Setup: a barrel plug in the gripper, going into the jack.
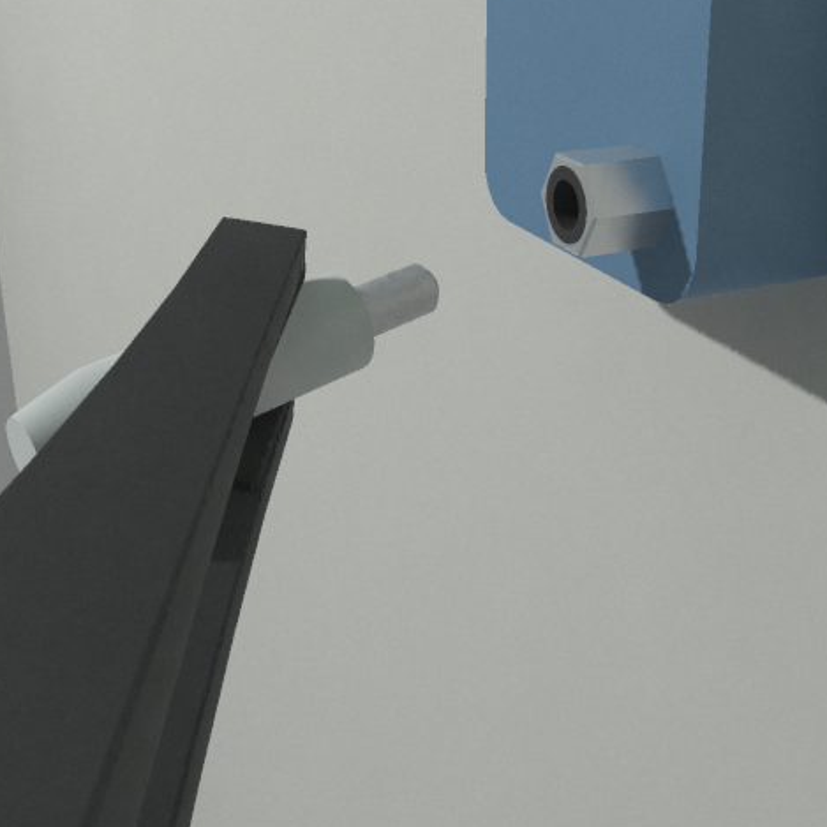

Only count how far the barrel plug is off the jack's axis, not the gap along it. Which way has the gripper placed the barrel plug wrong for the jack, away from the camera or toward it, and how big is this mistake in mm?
Toward the camera, 8.8 mm.

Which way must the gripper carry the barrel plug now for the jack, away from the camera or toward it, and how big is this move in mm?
Away from the camera, 8.8 mm.

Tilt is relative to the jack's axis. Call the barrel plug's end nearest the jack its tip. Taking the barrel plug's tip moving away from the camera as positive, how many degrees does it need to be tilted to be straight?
-11°

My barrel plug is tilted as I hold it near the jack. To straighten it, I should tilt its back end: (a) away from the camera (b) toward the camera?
a

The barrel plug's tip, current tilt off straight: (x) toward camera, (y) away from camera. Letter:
y

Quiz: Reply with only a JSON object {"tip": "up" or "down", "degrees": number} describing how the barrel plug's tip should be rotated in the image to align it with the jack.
{"tip": "down", "degrees": 11}

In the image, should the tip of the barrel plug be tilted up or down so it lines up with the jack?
down

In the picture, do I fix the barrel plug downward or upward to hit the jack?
Fix it upward in the picture.

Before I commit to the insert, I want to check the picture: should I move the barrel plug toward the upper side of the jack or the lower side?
Move it toward the upper side in the picture.
